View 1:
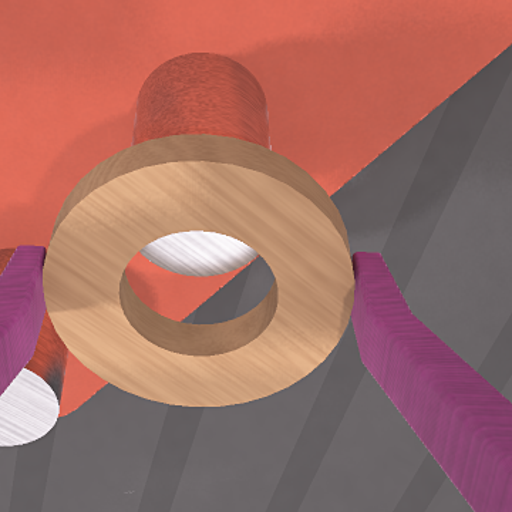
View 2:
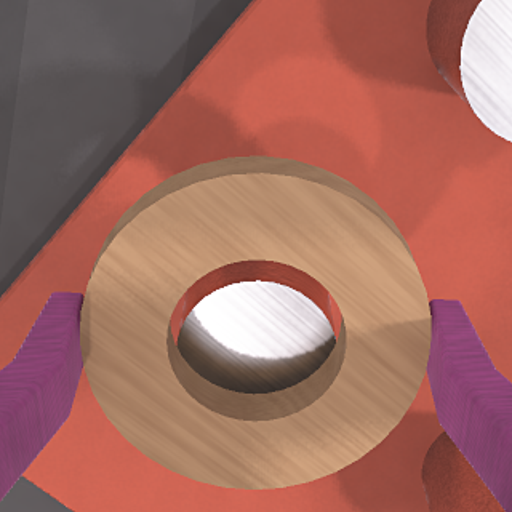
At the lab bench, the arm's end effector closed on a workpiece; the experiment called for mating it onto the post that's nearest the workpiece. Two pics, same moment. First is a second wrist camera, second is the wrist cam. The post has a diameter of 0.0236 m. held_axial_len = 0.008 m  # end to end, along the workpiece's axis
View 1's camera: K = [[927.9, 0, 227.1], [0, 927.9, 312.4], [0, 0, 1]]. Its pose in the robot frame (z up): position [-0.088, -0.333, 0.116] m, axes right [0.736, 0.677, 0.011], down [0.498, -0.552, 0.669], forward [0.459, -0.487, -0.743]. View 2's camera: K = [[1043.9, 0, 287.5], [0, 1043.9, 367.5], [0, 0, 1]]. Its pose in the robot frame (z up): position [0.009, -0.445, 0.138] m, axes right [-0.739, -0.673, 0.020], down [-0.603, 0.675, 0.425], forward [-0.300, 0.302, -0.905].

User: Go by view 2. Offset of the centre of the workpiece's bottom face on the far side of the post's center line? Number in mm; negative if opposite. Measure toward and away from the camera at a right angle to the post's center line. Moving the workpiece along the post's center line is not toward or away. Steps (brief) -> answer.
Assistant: View 2: leading end at (256, 319), post at (256, 357)
View 1: leading end at (200, 266), post at (200, 217)
Let g be the gap along the axis, d the offset away from view 2's camera, and s the offset to the right in view 2
s ≈ -0.2 mm
In view 2 it looks -5.3 mm out along the axis: 0.42 g + 0.91 d = -5.3
In view 1 it looks 7.6 mm out along the axis: 0.59 g - 0.81 d = 7.6
Solving: g = 3.0 mm, d = -7.2 mm
Answer: -7.2

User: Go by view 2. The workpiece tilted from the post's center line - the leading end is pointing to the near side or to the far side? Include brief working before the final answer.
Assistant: If it were straight, the workpiece would be seen about 22° from end-on
It's seen about 25° from end-on
Its tail end leans 25 - 22 = 3° to the far side, so its leading end points to the near side
Answer: Near side

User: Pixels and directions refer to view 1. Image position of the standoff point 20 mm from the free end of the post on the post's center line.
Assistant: (198, 303)

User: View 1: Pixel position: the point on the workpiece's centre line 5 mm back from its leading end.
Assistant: (199, 285)

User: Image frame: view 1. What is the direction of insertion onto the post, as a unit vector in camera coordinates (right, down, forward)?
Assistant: [-0.01, -0.67, 0.74]

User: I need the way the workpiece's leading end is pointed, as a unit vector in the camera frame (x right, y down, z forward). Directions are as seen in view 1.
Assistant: [0.01, -0.64, 0.77]

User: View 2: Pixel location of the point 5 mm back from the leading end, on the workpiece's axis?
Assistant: (256, 334)

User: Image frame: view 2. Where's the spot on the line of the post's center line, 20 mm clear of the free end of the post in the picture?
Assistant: (255, 422)

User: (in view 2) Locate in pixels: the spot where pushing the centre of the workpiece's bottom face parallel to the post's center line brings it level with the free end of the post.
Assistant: (256, 311)

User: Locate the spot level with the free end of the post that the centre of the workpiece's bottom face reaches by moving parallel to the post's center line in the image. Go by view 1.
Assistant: (200, 254)
